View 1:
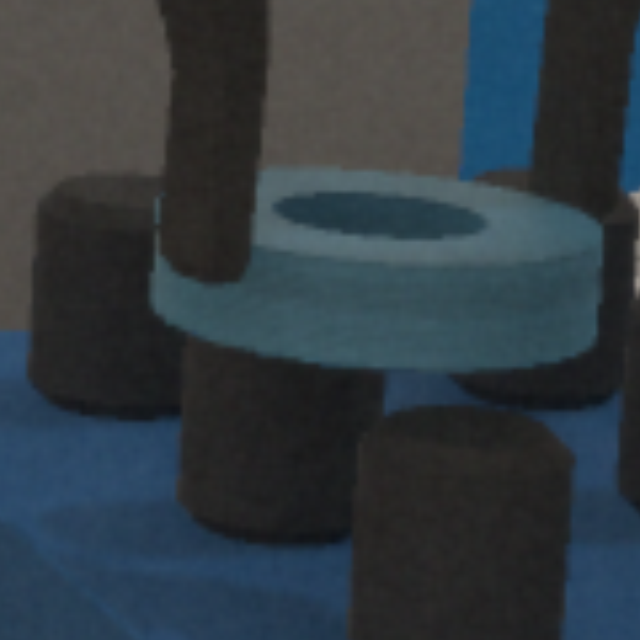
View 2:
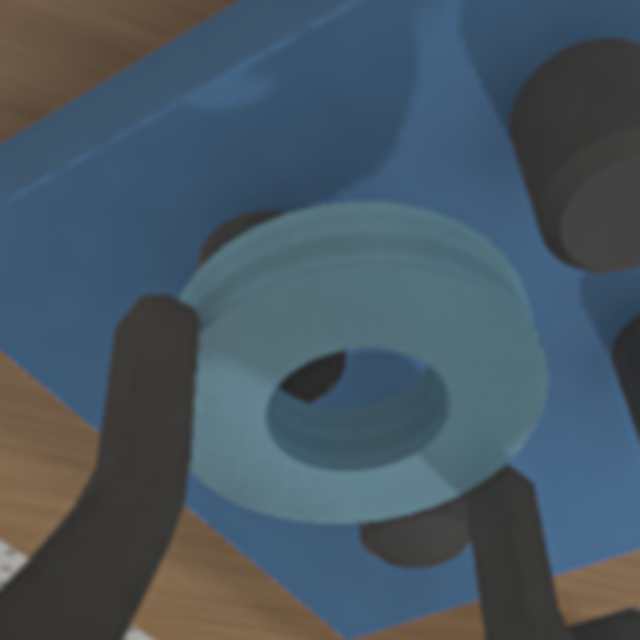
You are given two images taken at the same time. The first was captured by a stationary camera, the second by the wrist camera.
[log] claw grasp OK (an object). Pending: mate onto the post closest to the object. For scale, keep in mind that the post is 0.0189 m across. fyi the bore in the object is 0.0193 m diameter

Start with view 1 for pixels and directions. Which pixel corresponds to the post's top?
(468, 427)
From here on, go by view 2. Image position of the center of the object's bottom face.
(349, 349)
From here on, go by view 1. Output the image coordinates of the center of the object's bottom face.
(373, 320)
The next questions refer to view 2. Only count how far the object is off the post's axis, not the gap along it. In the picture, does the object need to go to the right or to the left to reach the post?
It needs to go to the left.
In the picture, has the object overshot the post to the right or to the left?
It has overshot to the right.
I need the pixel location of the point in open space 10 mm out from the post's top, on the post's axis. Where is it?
(272, 436)
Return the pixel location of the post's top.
(270, 373)
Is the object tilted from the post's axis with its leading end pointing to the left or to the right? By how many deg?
Left, 1 degree
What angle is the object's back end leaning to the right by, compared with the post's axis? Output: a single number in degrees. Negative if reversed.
1
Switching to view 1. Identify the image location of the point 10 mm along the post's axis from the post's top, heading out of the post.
(475, 315)
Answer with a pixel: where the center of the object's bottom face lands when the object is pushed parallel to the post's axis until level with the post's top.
(368, 390)
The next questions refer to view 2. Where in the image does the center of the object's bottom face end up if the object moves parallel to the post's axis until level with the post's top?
(344, 309)
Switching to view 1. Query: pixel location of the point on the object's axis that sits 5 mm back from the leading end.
(377, 265)
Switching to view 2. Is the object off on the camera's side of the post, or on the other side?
the camera's side
